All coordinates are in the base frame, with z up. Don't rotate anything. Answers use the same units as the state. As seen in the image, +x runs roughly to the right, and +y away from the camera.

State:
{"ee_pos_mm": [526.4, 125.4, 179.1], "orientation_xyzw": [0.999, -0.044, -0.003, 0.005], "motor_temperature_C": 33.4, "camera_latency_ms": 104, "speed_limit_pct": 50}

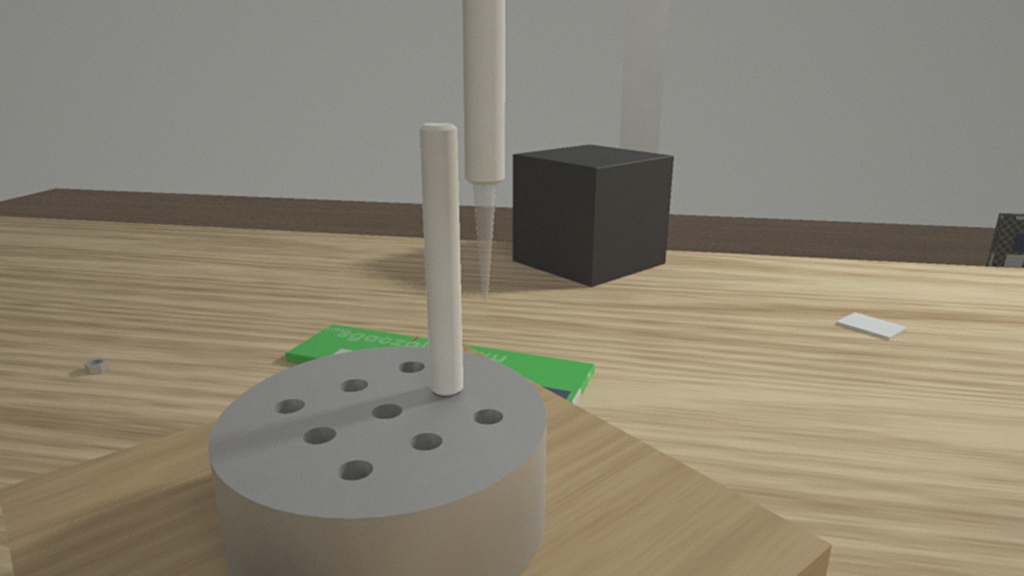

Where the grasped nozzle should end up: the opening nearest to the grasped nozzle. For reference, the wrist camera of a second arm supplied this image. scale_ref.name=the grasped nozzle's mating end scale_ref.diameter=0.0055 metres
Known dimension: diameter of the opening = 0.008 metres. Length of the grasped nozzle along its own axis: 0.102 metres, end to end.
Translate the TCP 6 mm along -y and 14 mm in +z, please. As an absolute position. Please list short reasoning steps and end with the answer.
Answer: Now at [526.4, 125.4, 179.1]
Move by [0.0, -6.0, 14.0]
x: 526.4 + 0.0 = 526.4
y: 125.4 - 6.0 = 119.4
z: 179.1 + 14.0 = 193.1
Answer: [526.4, 119.4, 193.1]

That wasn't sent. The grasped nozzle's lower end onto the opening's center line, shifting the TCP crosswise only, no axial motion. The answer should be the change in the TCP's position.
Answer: [0.4, -0.6, 0.0]
